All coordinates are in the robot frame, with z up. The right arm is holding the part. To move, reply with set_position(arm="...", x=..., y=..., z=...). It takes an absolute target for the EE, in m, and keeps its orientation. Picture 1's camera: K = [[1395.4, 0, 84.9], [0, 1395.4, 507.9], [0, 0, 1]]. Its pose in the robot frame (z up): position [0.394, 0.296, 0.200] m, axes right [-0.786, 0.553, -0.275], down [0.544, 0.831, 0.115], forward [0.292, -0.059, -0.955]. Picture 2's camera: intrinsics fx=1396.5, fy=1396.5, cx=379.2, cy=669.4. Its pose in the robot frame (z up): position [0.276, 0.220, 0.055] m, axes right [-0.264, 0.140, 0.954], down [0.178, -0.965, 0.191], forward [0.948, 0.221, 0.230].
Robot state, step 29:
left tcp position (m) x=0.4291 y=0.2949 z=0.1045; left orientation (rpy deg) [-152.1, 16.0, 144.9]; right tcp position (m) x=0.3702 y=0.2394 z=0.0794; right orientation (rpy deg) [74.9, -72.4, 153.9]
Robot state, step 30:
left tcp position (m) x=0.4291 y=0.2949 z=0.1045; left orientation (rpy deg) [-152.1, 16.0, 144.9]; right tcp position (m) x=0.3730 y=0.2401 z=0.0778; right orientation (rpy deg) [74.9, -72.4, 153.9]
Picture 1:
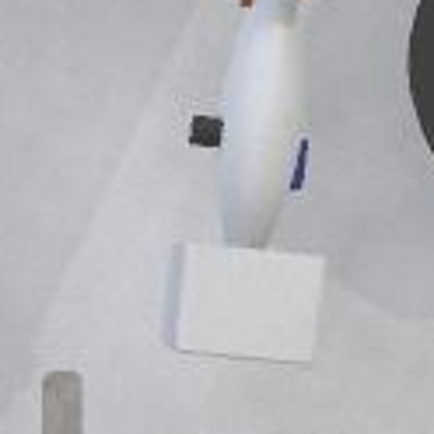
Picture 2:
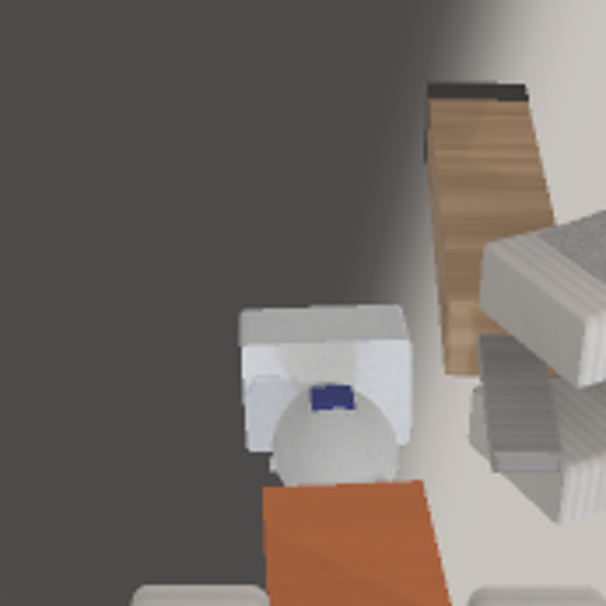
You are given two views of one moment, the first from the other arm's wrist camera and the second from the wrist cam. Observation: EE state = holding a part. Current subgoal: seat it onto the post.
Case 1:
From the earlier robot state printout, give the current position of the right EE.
x=0.3730 y=0.2401 z=0.0778
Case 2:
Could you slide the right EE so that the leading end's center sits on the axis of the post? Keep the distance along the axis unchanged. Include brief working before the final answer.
Now at x=0.3730 y=0.2401 z=0.0778
Move by x=0.0059 y=-0.0049 z=0.0267
x: 0.3730 + 0.0059 = 0.3789
y: 0.2401 - 0.0049 = 0.2352
z: 0.0778 + 0.0267 = 0.1045
So: set_position(arm="right", x=0.3789, y=0.2352, z=0.1045)
